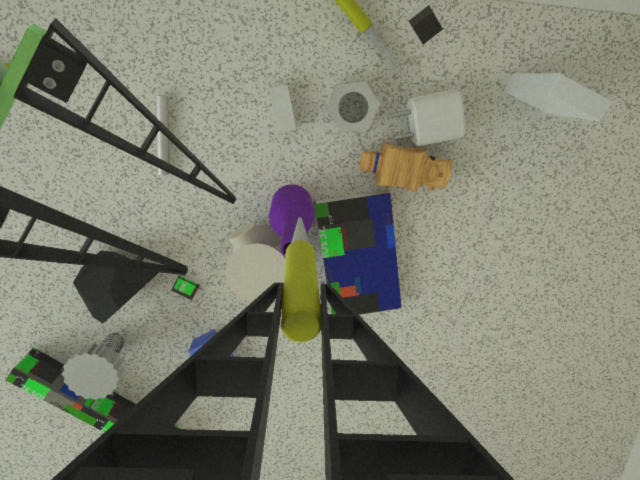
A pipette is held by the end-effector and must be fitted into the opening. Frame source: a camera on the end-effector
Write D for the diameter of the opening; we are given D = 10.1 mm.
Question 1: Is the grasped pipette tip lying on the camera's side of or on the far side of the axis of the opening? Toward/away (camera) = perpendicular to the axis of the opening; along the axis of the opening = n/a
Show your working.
Leading end at (300,219), opening at (290,249)
Gap along the axis ≈ 69.9 mm
Pushed straight in, it lands at (299,188)
Its miss has a component of 61.4 px towards the camera
Scale that way ≈ 1.44 px/mm
Offset = 61.4 / 1.44 = 42.6 mm
Answer: Camera's side
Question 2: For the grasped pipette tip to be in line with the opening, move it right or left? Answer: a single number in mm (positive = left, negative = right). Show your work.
Leading end at (300,219), opening at (290,249)
Gap along the axis ≈ 69.9 mm
Pushed straight in, it lands at (299,188)
Its miss has a component of 8.2 px right
Scale that way ≈ 1.51 px/mm
Offset = 8.2 / 1.51 = 5.4 mm
Answer: +5.4
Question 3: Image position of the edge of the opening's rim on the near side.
(290,242)
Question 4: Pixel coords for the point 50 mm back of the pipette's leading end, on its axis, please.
(300,253)
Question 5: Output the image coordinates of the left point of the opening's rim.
(282,249)
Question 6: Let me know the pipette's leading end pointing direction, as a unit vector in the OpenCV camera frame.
[-0.04, -0.33, 0.94]
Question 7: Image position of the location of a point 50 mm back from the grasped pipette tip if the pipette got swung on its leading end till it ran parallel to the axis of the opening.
(300,253)
